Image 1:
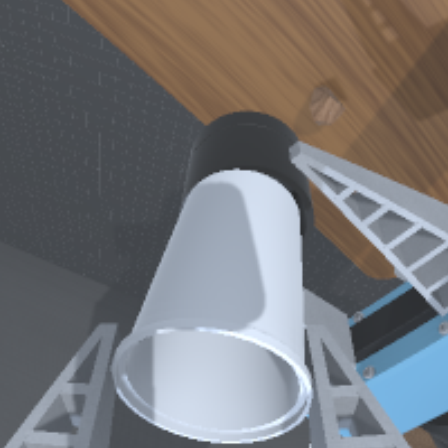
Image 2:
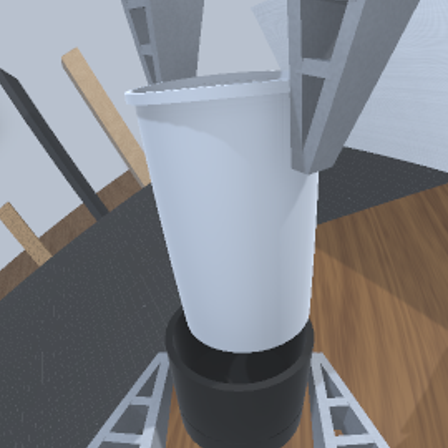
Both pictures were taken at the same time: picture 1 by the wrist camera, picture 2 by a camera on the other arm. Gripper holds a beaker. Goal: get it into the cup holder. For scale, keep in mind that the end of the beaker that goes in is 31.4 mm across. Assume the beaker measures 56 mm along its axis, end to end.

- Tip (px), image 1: (241, 219)
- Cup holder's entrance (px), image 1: (246, 223)
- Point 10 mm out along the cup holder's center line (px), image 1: (246, 246)
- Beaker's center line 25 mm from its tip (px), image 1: (230, 283)
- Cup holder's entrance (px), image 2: (239, 331)
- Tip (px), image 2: (247, 309)
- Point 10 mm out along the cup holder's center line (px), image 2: (238, 301)
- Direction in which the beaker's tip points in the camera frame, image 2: [0.07, 0.83, 0.55]
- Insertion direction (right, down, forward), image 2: [0.00, 0.80, 0.60]
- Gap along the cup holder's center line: 3.7 mm
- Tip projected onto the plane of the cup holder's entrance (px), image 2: (247, 320)
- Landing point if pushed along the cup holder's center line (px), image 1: (241, 211)

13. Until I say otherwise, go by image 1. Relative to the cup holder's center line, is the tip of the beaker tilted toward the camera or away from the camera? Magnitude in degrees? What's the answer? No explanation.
0.5 degrees toward

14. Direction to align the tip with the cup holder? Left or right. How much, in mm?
1.5 mm right

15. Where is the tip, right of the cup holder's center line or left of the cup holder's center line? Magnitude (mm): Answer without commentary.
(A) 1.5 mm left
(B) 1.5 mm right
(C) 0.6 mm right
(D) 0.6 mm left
A

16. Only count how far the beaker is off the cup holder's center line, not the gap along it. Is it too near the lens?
Yes

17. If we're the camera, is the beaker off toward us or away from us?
toward us

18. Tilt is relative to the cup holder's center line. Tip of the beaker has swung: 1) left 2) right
2

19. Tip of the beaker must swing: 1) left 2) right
1
